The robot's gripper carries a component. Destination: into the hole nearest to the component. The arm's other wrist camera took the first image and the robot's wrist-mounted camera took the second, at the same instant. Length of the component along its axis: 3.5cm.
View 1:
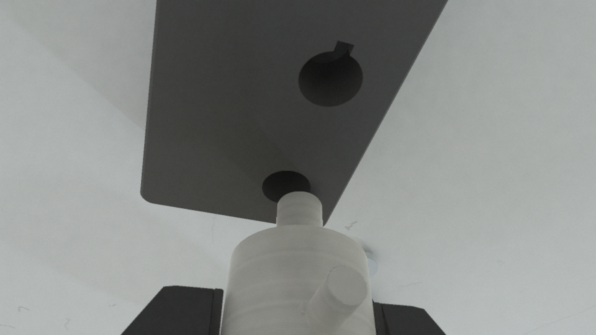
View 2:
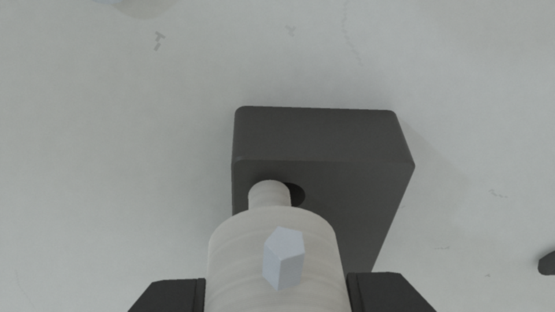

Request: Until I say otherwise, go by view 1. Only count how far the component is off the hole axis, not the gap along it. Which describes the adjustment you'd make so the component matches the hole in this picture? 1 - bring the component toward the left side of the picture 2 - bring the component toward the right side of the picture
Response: 1

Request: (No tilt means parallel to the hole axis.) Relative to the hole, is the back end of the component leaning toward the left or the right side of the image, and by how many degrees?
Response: Toward the left side, 3 degrees

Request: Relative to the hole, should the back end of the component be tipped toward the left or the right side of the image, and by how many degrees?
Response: Toward the right side, 3 degrees

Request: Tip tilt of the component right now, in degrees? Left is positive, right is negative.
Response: -3°

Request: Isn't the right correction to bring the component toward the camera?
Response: Yes

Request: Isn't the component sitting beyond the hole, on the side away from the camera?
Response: Yes
